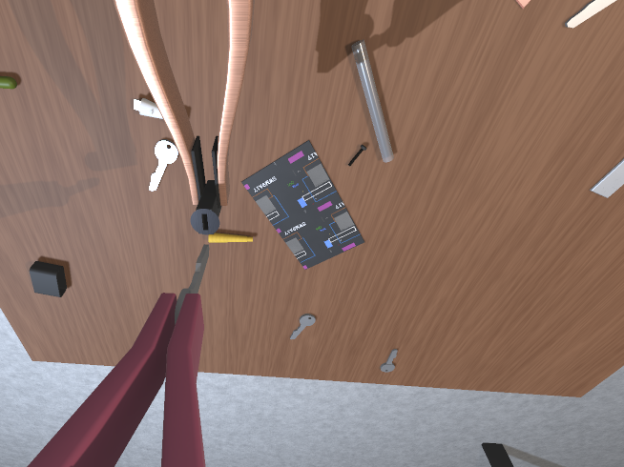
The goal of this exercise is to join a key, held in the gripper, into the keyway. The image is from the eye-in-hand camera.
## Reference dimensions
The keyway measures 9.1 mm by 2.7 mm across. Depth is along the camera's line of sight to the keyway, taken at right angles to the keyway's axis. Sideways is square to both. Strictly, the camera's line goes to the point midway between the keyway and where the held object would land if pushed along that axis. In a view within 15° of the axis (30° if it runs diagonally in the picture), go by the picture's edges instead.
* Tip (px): (206, 246)
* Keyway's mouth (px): (205, 222)
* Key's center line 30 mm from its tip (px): (193, 289)
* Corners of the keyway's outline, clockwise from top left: (201, 213), (207, 213), (208, 230), (203, 229)
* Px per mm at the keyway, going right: 2.0
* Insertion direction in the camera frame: [0.03, -0.60, 0.80]
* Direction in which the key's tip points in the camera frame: [0.10, -0.73, 0.68]
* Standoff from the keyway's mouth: 0.5 mm
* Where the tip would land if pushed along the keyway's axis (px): (206, 245)
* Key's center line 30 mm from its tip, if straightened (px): (196, 281)

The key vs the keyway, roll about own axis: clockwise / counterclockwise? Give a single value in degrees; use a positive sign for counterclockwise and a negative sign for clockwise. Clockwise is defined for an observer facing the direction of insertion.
0

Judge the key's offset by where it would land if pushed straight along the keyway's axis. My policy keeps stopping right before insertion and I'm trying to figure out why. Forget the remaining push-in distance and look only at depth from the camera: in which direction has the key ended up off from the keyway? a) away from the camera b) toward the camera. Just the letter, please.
a

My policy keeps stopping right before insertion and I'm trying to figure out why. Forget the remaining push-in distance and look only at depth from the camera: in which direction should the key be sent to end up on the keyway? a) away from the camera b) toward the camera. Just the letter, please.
b

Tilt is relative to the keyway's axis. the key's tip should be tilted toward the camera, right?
no

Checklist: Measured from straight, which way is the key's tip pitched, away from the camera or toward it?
The tip is pitched 11° toward the camera.
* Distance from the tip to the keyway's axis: 14.0 mm
